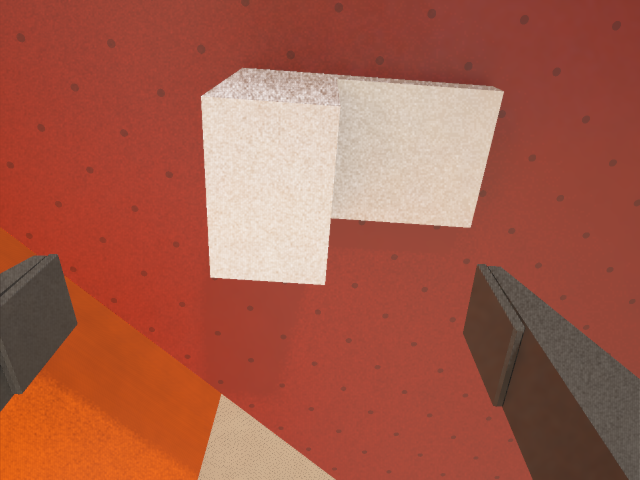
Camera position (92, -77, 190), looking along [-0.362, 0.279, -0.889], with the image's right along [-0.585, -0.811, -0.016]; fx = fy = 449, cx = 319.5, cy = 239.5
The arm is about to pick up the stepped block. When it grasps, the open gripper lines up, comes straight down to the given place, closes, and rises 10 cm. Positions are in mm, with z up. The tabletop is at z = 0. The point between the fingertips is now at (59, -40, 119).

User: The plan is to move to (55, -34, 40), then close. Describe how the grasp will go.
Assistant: It's held firmly, and lifts cleanly.
